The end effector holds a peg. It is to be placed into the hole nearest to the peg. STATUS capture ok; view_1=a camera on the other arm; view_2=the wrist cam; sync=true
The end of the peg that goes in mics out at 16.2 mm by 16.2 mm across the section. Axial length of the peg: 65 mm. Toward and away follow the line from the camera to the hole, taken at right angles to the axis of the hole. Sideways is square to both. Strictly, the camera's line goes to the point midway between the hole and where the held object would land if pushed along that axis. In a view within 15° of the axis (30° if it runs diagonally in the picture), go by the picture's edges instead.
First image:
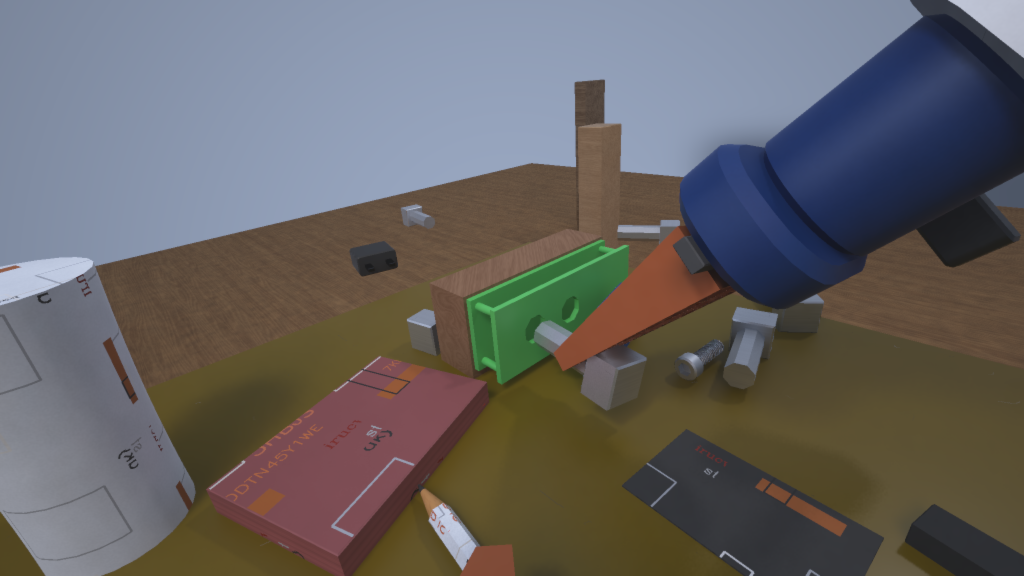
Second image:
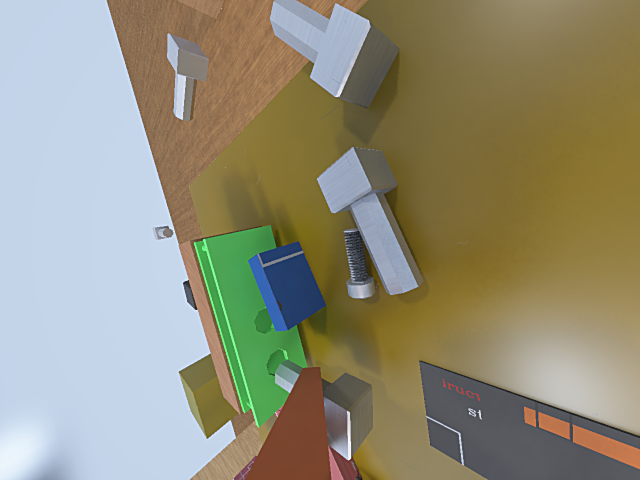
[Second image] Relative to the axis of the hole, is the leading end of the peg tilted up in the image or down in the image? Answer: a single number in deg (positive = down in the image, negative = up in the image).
-1
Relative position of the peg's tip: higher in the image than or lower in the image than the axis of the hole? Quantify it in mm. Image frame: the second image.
Lower, 3.8 mm
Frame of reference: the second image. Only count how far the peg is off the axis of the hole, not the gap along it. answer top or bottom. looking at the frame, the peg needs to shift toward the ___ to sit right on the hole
top
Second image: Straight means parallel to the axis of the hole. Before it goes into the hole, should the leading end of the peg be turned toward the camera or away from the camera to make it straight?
away
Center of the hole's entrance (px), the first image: (535, 329)
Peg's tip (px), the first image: (544, 333)
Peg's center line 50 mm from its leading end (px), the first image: (605, 370)
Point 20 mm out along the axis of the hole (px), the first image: (559, 339)
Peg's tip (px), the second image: (284, 372)
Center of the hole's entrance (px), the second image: (277, 362)
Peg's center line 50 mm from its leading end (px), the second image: (339, 406)
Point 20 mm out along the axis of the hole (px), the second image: (293, 370)
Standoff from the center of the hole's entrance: 10.3 mm
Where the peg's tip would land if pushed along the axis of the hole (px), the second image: (276, 368)
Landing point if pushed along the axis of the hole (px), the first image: (532, 327)
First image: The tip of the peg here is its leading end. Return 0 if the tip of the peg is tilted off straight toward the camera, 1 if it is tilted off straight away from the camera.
1
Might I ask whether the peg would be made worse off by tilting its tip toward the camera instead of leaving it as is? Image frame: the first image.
No
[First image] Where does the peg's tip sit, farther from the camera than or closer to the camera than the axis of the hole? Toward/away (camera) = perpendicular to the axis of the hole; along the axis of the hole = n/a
Closer
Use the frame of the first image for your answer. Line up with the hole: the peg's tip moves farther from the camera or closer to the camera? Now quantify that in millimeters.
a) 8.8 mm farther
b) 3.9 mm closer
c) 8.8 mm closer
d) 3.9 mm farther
d
